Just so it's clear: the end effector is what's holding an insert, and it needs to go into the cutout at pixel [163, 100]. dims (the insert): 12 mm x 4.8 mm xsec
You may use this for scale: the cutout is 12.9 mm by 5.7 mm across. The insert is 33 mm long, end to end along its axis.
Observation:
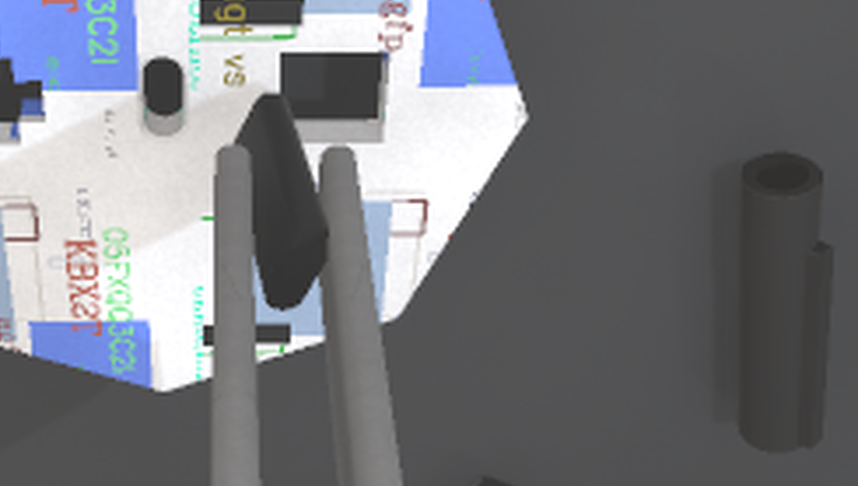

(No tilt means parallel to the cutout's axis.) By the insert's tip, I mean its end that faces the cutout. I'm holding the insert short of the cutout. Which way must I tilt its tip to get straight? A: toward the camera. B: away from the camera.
A
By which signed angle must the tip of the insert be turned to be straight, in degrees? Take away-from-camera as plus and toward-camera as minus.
-4°
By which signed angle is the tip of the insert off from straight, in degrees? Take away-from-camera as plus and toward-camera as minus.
+4°
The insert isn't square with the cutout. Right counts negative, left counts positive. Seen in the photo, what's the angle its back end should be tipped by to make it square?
6°
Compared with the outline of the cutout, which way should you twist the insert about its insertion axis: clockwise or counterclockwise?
Twist it counterclockwise.
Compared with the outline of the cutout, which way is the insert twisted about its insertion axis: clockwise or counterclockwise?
It's twisted clockwise.
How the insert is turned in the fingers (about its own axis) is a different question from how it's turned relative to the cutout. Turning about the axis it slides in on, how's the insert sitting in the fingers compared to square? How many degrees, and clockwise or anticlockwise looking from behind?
26 degrees clockwise
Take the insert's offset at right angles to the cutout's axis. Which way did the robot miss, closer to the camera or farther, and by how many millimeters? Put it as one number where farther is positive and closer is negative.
+1.7 mm
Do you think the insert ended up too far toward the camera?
No
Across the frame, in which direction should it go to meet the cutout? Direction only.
left
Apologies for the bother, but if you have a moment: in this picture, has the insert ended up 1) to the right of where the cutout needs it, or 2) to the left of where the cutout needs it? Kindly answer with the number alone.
1
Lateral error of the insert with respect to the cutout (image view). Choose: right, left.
Right
